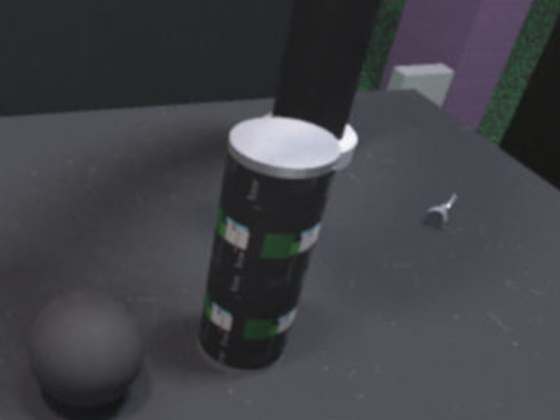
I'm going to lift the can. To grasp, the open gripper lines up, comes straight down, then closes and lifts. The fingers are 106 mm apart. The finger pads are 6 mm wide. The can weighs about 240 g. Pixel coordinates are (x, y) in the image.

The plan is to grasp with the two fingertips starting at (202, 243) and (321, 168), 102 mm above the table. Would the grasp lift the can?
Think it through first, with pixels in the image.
Way in: clear.
The fingers overlap it by 32 mm from their tips.
Width at the pads: 53 mm
Once gripped, the pads press on it head-on.
Weight: about 240 g
Center of mass: (259, 256), 2 mm horizontally from the middle of where it's gripped
The pads can hold that.
Answer: Yes
